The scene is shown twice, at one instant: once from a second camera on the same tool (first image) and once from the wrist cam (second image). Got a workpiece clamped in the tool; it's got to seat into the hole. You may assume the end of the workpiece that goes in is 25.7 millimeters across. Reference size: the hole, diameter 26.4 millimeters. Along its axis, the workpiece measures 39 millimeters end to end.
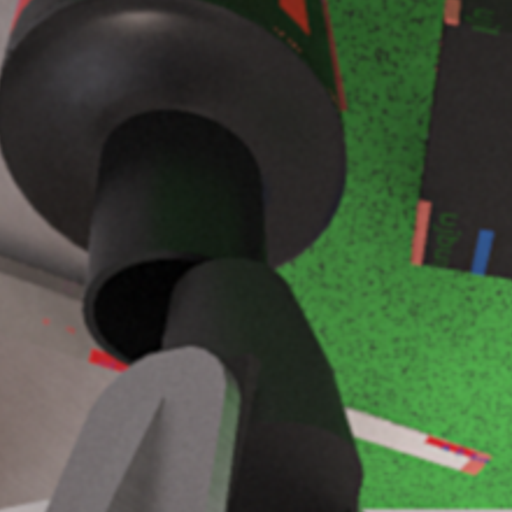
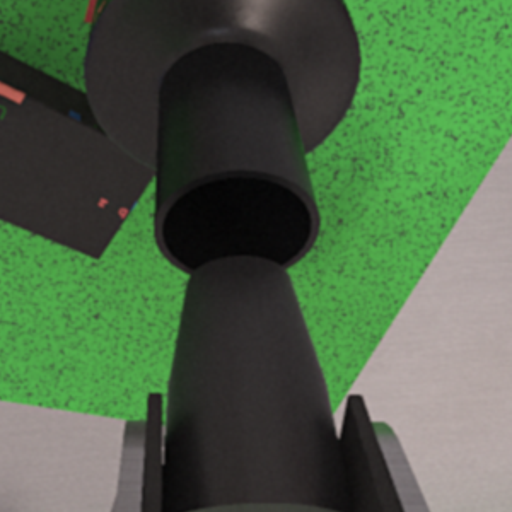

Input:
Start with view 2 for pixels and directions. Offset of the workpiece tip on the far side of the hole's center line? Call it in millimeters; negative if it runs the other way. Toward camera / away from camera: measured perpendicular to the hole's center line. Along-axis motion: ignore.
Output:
11.0
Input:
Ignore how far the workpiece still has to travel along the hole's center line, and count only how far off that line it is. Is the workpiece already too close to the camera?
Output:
No
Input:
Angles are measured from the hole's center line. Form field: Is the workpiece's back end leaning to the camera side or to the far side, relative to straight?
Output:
The back end leans 5° to the far side.
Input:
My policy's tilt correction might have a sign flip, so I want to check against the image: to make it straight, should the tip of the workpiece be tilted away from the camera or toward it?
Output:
The tip should be tilted away from the camera.
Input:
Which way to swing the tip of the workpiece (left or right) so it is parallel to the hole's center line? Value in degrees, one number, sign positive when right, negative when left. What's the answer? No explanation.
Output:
-1
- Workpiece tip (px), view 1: (235,306)
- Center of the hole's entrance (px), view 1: (180,320)
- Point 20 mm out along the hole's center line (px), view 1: (178,409)
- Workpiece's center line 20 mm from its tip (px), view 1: (249,392)
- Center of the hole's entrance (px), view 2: (236,231)
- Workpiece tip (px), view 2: (238,286)
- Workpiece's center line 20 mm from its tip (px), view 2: (246,395)
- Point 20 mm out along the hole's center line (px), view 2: (246,331)
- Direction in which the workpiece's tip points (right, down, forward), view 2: [0.00, -0.71, 0.71]
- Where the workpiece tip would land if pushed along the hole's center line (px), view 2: (237,270)
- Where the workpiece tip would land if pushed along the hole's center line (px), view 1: (234,292)
